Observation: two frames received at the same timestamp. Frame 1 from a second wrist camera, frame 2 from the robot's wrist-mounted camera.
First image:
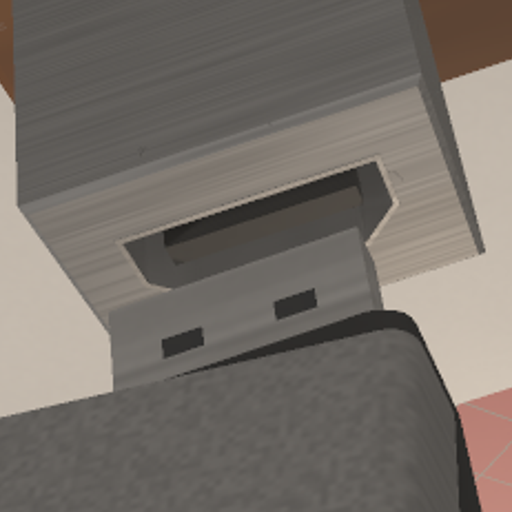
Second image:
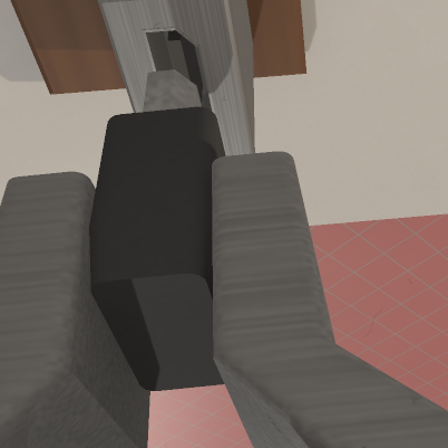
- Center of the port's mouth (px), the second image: [184, 90]
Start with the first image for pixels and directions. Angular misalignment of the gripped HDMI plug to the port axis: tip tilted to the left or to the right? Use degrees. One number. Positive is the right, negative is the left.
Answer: 0.0
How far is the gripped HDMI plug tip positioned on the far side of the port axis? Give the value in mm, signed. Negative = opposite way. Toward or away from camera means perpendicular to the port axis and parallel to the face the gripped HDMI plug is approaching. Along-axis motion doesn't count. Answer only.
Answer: 0.4
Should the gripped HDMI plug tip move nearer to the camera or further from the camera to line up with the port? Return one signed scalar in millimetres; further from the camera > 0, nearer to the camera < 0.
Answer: -0.4
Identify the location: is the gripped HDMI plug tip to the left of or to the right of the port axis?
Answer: Left
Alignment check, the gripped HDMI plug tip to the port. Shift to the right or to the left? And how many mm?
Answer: Right, 1.4 mm
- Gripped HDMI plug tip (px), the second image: [185, 124]
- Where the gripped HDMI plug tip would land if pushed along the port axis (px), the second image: [187, 101]
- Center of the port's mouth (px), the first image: [266, 235]
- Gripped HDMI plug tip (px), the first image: [249, 295]
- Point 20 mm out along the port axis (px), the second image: [174, 220]
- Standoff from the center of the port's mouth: 4.1 mm
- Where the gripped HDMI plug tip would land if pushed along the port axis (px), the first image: [241, 244]
